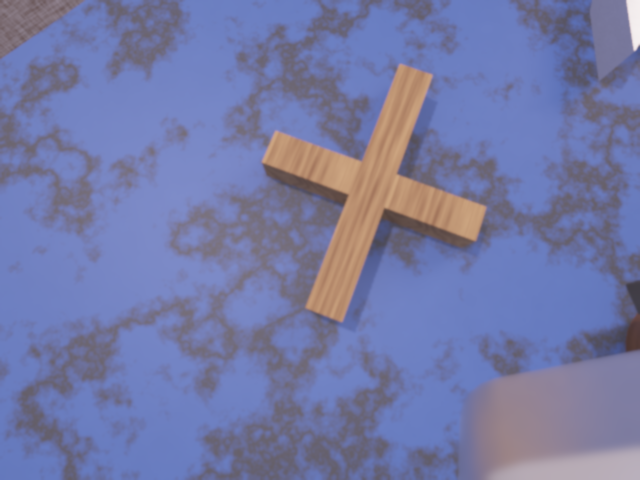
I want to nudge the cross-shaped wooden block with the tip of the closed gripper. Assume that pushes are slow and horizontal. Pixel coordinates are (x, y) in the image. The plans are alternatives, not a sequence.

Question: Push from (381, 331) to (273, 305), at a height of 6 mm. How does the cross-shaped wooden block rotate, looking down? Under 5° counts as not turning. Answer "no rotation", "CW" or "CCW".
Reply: CW

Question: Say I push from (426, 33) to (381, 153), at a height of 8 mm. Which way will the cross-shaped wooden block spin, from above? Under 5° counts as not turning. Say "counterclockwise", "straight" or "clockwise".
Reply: straight

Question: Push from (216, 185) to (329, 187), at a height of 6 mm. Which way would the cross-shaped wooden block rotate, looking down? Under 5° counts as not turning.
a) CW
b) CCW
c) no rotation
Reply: a

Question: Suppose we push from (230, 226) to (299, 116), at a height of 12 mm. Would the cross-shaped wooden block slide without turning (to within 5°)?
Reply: No.

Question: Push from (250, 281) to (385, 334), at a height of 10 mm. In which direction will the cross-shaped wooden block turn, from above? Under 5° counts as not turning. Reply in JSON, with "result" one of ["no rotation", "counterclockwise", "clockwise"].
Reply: {"result": "counterclockwise"}

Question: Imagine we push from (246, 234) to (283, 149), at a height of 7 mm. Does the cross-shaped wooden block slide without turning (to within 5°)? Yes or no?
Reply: No
